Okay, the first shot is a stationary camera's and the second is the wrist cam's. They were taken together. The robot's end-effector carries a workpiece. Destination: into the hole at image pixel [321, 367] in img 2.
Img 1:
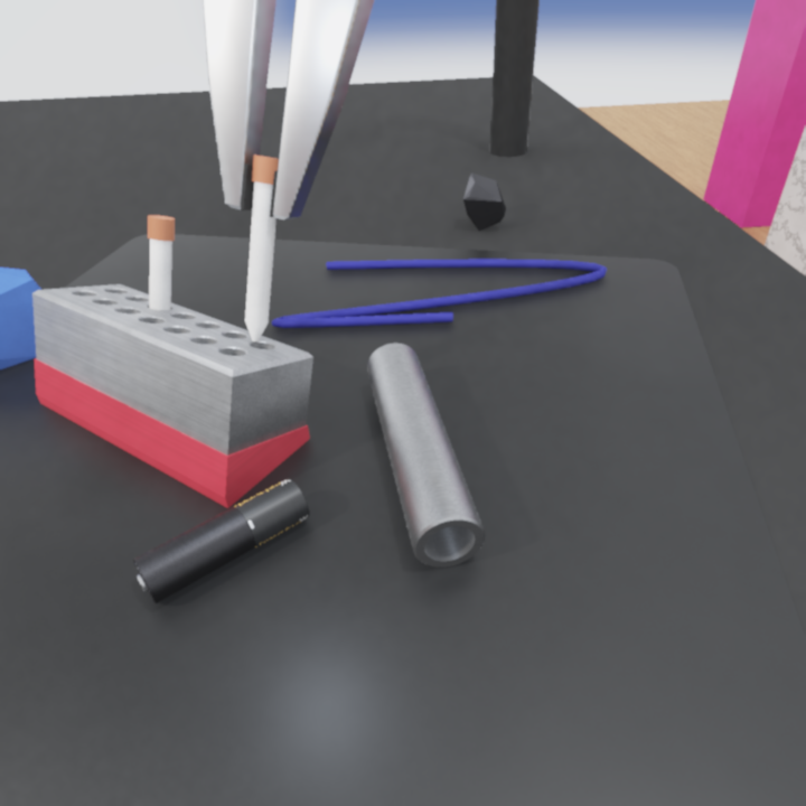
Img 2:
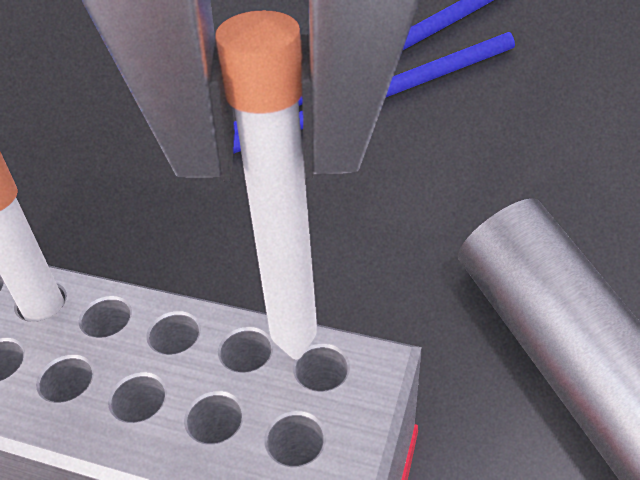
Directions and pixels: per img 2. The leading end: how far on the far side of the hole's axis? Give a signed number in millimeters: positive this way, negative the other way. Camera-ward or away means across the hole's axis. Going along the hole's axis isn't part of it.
3.9
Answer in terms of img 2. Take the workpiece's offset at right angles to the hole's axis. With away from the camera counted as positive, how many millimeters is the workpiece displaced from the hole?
3.9 mm
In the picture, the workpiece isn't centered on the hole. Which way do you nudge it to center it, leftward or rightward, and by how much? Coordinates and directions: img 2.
Rightward, 5.2 mm
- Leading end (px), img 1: (255, 340)
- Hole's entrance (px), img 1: (262, 345)
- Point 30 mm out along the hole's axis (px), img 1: (267, 279)
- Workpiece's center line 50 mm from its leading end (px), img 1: (263, 230)
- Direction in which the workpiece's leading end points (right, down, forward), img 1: [-0.16, 0.92, 0.35]
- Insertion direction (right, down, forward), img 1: [-0.16, 0.92, 0.35]
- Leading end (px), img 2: (296, 354)
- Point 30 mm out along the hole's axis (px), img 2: (314, 276)
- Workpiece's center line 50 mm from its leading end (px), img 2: (276, 186)
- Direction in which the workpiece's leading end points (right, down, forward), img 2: [0.05, 0.70, 0.71]
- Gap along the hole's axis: 0.1 mm
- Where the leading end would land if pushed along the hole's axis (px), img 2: (296, 355)
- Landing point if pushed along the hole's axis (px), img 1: (255, 341)
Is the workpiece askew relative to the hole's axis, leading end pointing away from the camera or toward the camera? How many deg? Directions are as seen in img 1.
0 deg
